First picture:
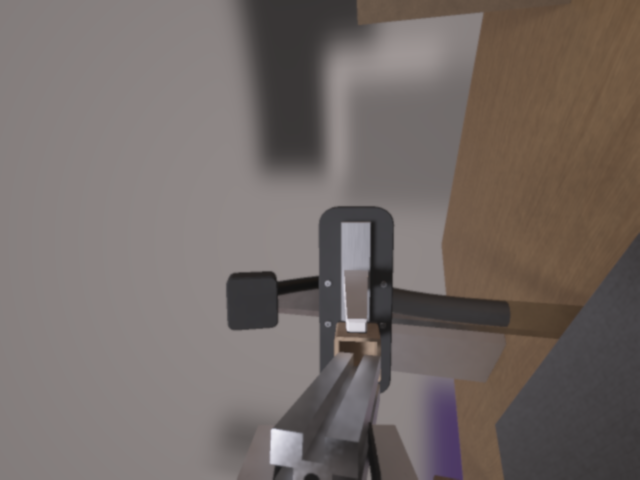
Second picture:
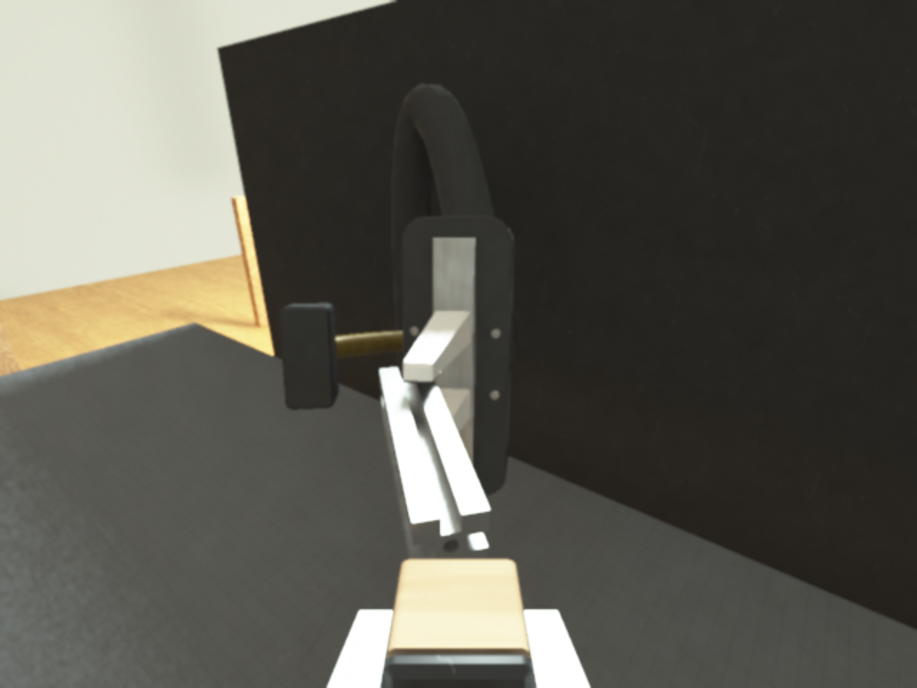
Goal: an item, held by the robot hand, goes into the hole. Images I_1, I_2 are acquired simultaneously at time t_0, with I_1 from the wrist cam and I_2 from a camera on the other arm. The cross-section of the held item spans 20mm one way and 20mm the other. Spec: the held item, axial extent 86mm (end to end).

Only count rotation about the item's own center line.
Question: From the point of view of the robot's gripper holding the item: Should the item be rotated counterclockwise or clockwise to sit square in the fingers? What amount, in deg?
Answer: counterclockwise, 3°
